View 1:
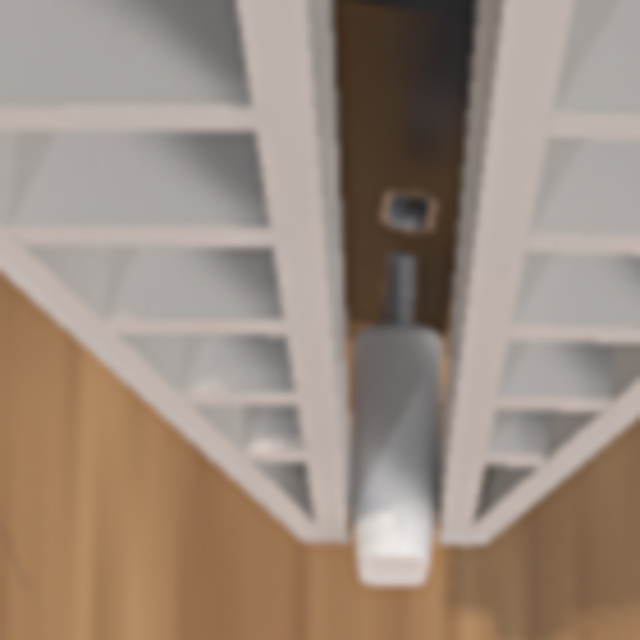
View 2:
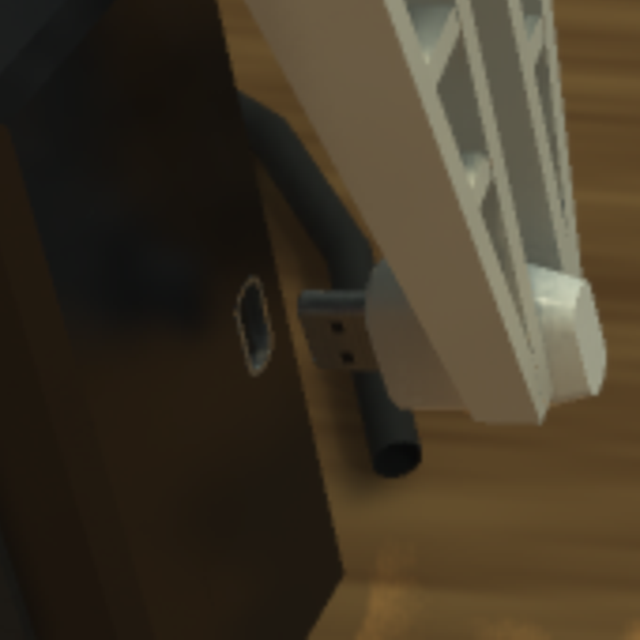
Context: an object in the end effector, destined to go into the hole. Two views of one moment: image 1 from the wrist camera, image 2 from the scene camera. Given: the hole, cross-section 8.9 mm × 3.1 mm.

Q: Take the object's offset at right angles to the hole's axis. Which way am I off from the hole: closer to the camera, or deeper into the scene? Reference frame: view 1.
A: Closer to the camera.
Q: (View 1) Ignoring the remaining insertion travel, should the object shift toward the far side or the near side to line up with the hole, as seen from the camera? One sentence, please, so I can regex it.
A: It should shift toward the far side.
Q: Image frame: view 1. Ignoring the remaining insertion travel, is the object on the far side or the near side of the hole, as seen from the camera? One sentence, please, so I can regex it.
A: It is on the near side.
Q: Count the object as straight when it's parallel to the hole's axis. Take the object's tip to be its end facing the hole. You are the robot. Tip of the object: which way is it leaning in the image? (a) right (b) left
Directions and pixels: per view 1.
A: b
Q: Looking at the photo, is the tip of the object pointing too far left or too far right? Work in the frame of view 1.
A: It's pointing too far left.
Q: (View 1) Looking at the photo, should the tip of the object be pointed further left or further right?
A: It should be pointed further right.
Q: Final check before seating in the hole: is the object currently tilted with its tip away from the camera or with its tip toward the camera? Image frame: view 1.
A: It is tilted with its tip 5° away from the camera.
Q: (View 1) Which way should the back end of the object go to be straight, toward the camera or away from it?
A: Away from the camera, by 5°.
